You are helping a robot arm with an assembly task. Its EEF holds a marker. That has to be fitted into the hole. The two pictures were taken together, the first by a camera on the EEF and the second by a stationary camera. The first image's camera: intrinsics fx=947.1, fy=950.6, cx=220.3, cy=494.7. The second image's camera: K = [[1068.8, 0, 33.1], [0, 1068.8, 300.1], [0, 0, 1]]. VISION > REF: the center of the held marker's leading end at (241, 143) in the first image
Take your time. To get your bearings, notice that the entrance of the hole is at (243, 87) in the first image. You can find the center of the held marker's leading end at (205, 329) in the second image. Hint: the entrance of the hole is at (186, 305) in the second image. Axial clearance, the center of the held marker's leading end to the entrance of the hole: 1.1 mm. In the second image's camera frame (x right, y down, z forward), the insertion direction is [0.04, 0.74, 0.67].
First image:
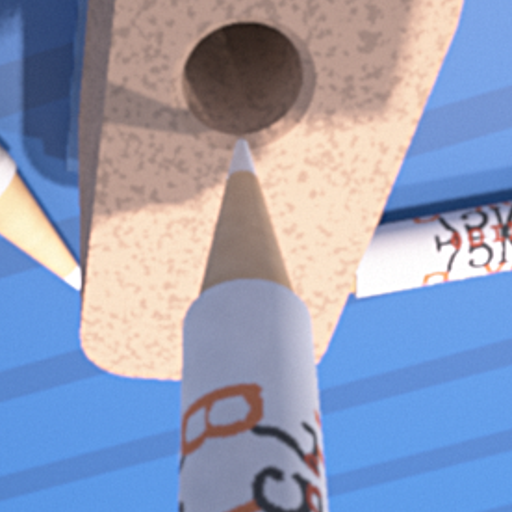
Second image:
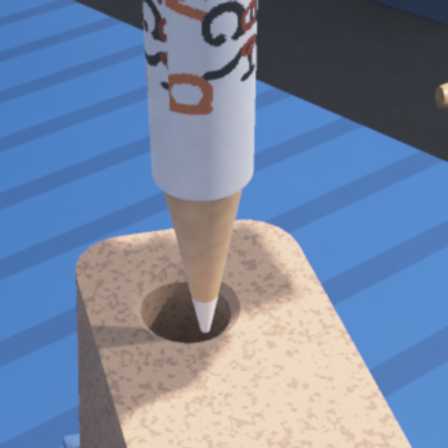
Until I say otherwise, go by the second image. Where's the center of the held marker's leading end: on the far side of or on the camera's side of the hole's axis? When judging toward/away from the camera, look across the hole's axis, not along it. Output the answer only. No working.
Camera's side

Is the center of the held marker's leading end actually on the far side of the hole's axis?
No

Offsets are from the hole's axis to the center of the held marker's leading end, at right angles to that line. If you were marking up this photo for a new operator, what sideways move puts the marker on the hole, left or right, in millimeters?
Left, 4.0 mm

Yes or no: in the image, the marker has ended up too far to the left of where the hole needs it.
No

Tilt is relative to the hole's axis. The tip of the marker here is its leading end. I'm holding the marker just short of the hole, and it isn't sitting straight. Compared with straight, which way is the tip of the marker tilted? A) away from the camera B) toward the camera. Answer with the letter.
A

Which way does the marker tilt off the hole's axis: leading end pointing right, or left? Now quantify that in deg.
4° right

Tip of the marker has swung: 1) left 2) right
2
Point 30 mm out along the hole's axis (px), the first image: (267, 223)
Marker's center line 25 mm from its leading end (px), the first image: (244, 255)
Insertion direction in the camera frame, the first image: [-0.09, -0.82, 0.56]
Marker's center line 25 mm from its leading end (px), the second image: (203, 231)
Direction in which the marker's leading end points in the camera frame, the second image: [0.12, 0.71, 0.69]
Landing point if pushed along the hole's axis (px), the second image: (204, 333)
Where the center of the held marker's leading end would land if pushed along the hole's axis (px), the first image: (240, 139)
